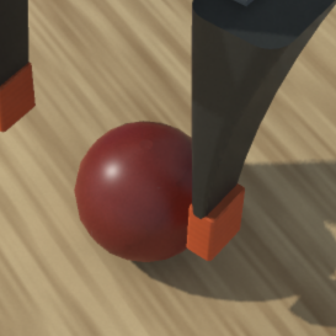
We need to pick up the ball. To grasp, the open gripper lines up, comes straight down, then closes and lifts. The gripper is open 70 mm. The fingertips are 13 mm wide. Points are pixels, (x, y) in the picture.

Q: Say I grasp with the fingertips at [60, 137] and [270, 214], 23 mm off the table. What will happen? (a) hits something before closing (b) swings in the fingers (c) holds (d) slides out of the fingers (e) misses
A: c
